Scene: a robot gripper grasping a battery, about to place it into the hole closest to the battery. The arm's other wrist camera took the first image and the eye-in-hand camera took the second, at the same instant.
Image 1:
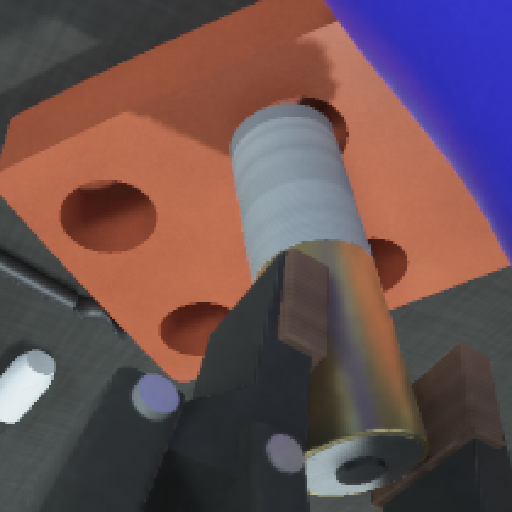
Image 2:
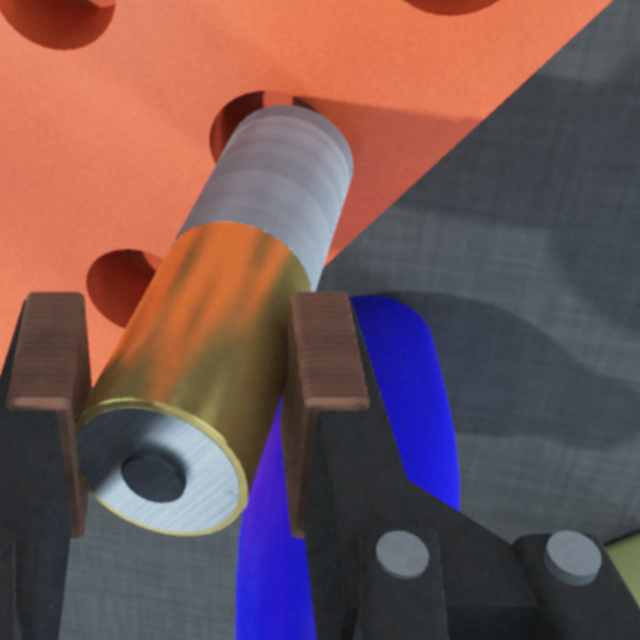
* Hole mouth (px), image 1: (296, 140)
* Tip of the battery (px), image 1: (282, 144)
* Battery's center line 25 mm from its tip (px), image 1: (304, 236)
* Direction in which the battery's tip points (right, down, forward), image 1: [-0.21, -0.74, 0.64]
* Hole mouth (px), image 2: (270, 146)
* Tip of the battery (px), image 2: (290, 160)
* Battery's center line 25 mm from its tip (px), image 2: (254, 244)
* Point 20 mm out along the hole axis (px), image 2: (249, 213)
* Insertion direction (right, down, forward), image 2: [0.23, -0.57, 0.79]
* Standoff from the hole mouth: 3.7 mm
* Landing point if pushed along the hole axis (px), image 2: (293, 149)
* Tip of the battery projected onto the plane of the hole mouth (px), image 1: (280, 132)
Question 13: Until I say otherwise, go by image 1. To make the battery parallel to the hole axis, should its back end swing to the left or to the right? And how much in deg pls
2 degrees left
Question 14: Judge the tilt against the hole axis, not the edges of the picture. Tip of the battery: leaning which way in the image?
Left
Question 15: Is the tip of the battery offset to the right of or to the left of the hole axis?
Left
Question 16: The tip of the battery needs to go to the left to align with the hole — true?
No
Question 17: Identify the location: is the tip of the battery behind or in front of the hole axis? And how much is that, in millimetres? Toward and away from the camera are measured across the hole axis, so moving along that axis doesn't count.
2.6 mm in front
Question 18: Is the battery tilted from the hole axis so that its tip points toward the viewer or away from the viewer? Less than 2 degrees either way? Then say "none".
Toward
